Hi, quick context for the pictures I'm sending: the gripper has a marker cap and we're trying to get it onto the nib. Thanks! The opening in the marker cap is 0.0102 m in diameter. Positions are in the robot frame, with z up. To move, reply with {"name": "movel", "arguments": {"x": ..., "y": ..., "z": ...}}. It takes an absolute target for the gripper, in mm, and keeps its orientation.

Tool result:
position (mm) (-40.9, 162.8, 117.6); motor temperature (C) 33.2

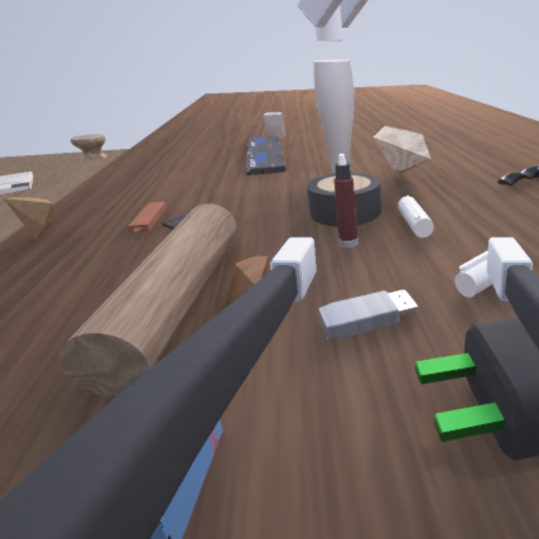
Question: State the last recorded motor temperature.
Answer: 33.2 C
